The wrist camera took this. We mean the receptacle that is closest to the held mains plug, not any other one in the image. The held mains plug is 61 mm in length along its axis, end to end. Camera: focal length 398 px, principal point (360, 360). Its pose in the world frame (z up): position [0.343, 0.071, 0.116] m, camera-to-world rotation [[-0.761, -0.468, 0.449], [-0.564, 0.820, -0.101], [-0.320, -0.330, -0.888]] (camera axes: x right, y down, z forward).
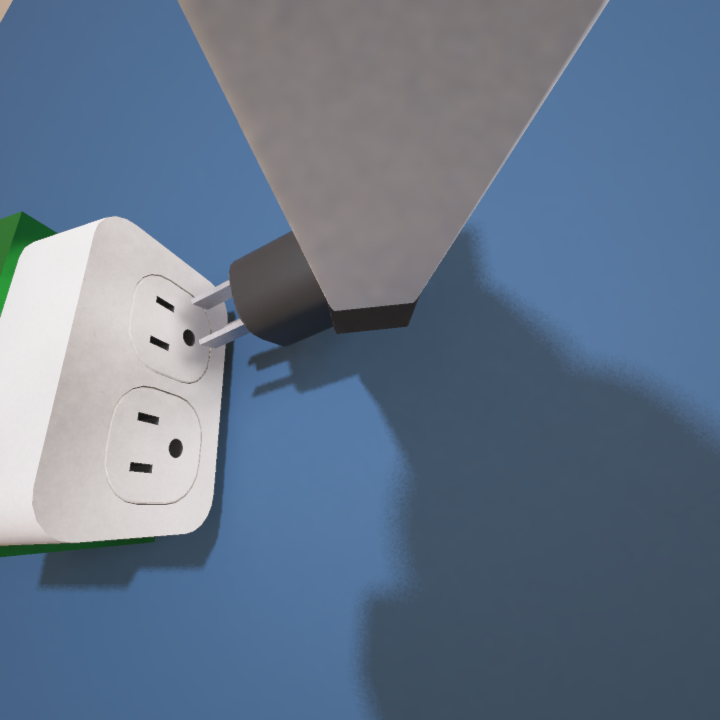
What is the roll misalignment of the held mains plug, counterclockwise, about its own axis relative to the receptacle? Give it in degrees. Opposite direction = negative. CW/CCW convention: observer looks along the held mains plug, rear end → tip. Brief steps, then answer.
Across its tip, its midline runs from (210, 307) to (219, 350)
Matched to the receptacle, that would run from (213, 308) to (216, 349)
So it's rolled about 10° counterclockwise
Answer: 10
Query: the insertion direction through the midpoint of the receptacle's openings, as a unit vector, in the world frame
[0.77, 0.63, 0.00]
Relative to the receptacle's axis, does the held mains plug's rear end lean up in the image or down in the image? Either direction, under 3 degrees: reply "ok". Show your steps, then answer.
Tip at (214, 328)
30 mm back along its center line: (298, 288)
If it were straight, that would be at (304, 309)
The difference has a component of 21.4 px up in the image
At about 3.62 px/mm, that's 21.4 / 3.62 = 5.9 mm
Its rear end leans asin(5.9 / 30) = 11° that way, so its tip points down in the image
Answer: up
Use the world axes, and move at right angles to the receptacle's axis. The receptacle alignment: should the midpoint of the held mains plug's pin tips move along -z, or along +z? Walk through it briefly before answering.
Move down in the image ≈ -1.9 mm, along [-0.54, 0.66, -0.53]
Move farther from the camera ≈ -2.8 mm, along [0.34, -0.41, -0.85]
z: -1.9 × -0.53 + -2.8 × -0.85 = 3.4 mm
Answer: +z
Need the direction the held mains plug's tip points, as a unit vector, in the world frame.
[0.65, 0.76, -0.09]
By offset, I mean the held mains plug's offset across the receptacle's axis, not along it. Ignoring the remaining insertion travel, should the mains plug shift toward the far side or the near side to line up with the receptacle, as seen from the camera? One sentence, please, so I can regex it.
It should shift toward the near side.
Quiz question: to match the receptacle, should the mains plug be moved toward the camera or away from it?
Toward it
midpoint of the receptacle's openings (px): (175, 330)
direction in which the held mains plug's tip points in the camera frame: [-0.89, 0.35, 0.29]
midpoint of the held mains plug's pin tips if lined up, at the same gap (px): (207, 323)
